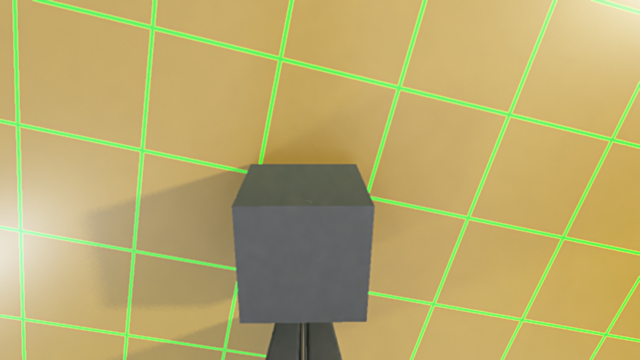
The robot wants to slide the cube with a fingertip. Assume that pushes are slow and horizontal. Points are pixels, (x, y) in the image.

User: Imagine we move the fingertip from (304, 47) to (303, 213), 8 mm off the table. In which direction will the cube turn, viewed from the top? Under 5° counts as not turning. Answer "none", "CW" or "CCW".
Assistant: none
